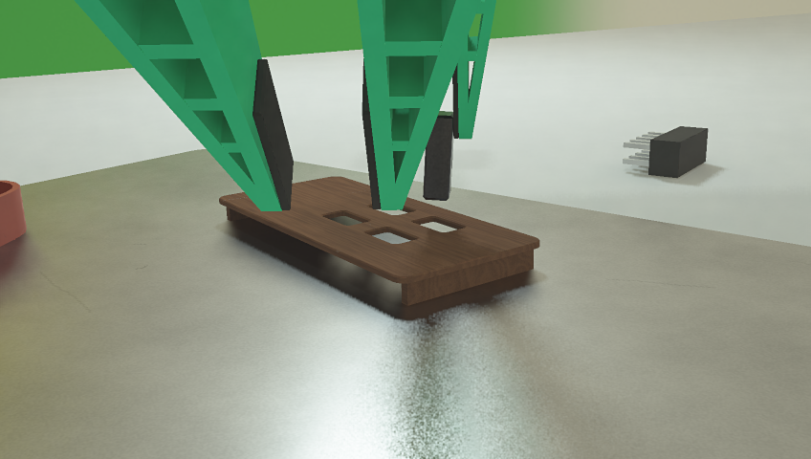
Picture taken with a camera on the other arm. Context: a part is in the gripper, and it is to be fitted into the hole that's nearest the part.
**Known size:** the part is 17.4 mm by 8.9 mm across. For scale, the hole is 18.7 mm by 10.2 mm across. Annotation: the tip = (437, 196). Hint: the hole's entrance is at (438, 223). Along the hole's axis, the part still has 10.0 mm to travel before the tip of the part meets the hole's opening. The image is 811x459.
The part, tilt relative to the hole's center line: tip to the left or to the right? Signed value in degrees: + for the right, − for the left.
-3.8
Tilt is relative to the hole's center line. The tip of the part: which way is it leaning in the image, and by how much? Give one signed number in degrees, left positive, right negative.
3.8°
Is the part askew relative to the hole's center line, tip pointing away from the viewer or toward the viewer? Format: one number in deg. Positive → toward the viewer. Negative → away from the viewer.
3.6
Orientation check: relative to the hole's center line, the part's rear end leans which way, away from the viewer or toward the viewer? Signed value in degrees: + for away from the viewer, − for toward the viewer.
3.6
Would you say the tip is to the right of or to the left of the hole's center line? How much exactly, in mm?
0 mm
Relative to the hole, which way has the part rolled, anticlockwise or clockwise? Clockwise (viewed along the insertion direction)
clockwise
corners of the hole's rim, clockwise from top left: (410, 221), (433, 216), (466, 226), (443, 232)
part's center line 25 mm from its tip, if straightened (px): (435, 125)
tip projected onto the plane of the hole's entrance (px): (437, 223)
